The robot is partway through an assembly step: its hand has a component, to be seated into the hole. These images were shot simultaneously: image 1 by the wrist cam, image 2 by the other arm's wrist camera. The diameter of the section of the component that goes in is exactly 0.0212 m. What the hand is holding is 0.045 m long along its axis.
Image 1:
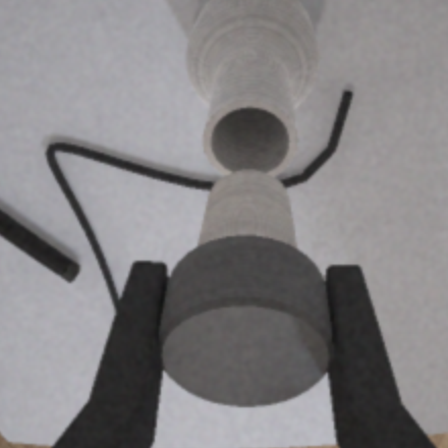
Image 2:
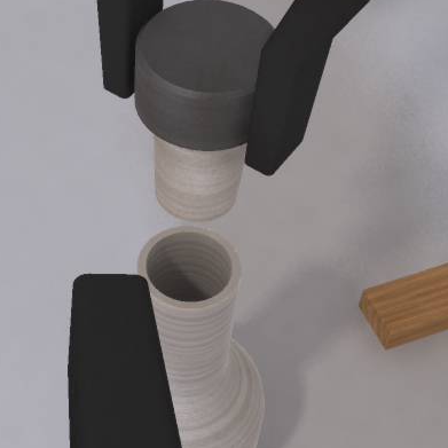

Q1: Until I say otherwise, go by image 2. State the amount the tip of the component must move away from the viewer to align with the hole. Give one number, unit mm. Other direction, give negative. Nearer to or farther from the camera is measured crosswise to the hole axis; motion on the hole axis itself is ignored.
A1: -0.1

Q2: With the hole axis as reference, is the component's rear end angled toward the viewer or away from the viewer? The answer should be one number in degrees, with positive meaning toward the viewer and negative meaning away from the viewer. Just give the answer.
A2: -1
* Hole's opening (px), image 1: [250, 143]
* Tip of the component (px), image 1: [248, 205]
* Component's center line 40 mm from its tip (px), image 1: [245, 340]
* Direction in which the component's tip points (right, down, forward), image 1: [-0.04, -0.64, 0.77]
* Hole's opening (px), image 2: [189, 266]
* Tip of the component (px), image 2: [196, 190]
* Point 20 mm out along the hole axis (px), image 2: [193, 217]
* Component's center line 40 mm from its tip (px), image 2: [208, 62]
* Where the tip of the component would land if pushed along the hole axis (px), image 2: [189, 265]
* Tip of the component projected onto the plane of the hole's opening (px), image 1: [250, 142]
